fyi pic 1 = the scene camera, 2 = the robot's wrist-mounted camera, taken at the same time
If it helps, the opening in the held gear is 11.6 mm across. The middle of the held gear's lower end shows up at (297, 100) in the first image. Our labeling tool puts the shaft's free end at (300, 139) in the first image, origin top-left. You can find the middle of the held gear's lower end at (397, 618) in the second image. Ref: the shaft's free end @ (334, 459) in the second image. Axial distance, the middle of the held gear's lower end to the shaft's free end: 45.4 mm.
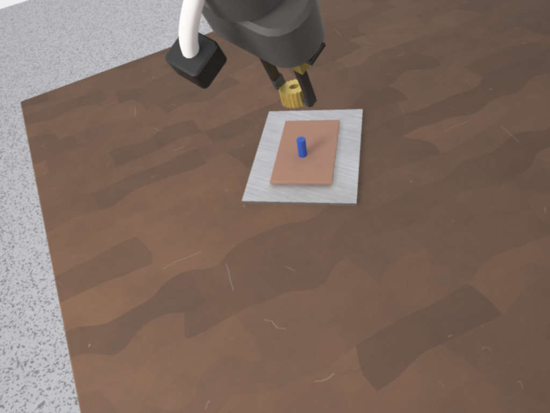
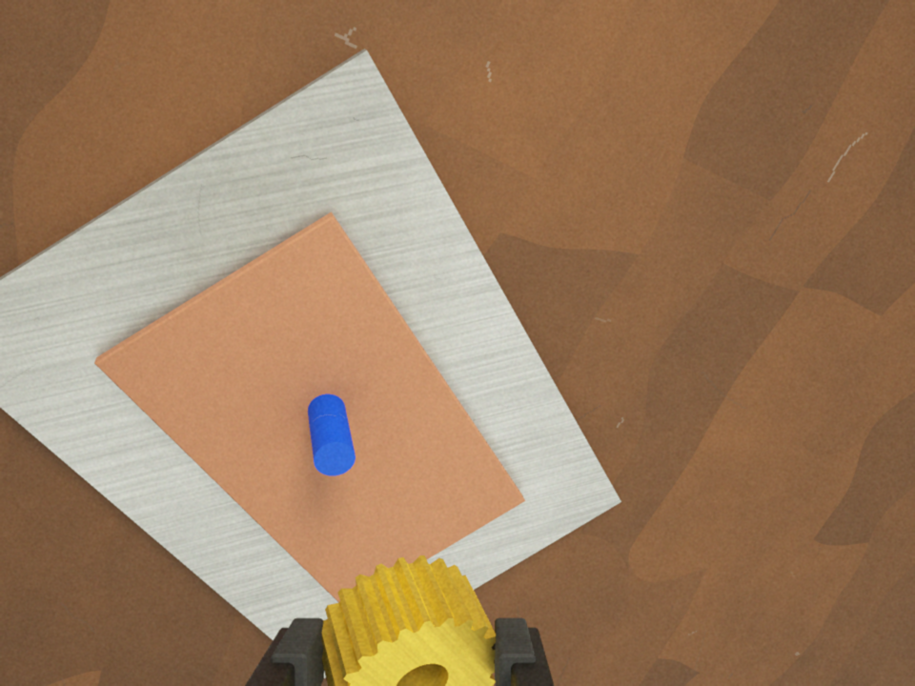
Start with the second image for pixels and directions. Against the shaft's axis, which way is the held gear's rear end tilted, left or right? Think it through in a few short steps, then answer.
Leading end at (397, 618)
10 mm back along its center line: (410, 654)
If it were straight, that would be at (405, 655)
The difference has a component of 5.4 px right
At about 4.8 px/mm, that's 5.4 / 4.8 = 1.1 mm
Its rear end leans asin(1.1 / 10) = 6° that way, so its leading end points left
So: Right
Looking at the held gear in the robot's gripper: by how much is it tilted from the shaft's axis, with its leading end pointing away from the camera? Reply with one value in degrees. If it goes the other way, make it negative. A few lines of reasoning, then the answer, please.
If it were straight, the held gear would be seen about 49° from end-on
It's seen about 51° from end-on
Its rear end leans 51 - 49 = 2° away from the camera, so its leading end points toward the camera
So: -2
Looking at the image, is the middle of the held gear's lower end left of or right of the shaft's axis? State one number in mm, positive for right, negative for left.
7.4
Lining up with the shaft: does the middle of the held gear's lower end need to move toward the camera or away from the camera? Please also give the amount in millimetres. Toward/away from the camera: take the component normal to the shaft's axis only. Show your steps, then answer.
The second image: leading end at (397, 618), shaft at (334, 459)
The first image: leading end at (297, 100), shaft at (300, 139)
Let g be the gap along the axis, d the offset away from the second image's camera, and s the offset to the right in the second image
s ≈ 7.4 mm
In the second image it looks 37.1 mm out along the axis: 0.6 g + 0.8 d - 0.02 s = 37.1
In the first image it looks 1.3 mm across the axis (right is positive): 0.58 d - 0.81 s = 1.3
Solving: g = 45.3 mm, d = 12.6 mm
So: Toward, 12.6 mm
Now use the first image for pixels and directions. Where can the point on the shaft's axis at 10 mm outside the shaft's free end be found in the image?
(300, 132)
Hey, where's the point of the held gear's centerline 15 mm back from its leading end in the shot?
(294, 88)
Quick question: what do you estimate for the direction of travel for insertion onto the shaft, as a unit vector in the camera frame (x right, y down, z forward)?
[0.14, 0.69, 0.71]
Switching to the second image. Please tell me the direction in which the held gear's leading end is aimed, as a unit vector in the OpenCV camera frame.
[-0.35, -0.45, 0.82]
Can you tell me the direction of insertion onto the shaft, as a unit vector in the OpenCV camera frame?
[-0.24, -0.46, 0.85]
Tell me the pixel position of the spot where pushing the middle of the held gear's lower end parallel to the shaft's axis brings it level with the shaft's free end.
(368, 489)
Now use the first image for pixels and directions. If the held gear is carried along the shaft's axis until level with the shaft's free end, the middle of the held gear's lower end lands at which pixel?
(301, 132)
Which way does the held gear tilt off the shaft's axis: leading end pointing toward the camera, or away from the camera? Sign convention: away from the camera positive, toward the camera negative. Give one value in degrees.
-4
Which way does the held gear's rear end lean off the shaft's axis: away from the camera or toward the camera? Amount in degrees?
Away, 4°
